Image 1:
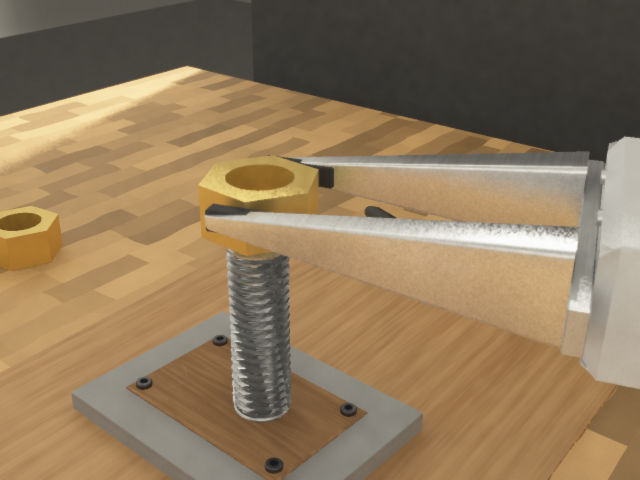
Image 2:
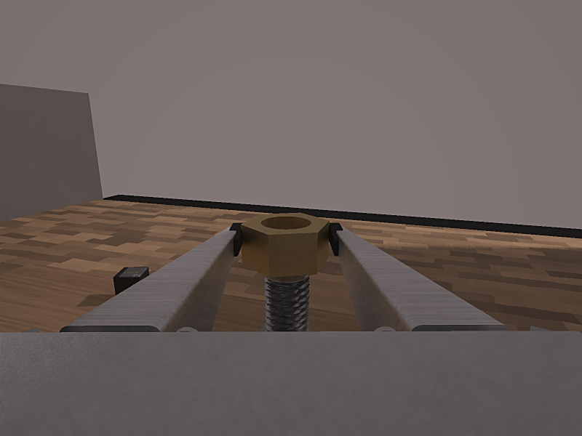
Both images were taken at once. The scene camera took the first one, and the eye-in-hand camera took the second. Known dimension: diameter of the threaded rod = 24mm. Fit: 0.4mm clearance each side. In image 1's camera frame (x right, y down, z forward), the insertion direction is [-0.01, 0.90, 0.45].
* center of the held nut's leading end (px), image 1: (261, 228)
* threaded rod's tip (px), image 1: (257, 242)
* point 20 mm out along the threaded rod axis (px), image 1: (256, 192)
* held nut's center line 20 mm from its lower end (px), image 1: (259, 178)
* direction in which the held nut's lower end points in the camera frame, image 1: [-0.01, 0.90, 0.45]
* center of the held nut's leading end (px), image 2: (286, 261)
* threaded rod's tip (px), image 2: (286, 271)
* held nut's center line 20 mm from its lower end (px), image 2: (286, 223)
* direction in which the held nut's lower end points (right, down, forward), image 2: [0.00, 0.97, 0.26]
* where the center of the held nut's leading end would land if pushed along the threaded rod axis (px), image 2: (286, 272)
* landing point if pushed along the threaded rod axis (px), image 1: (261, 243)

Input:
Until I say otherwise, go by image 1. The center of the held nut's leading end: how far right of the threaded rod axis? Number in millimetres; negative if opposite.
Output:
+1.4
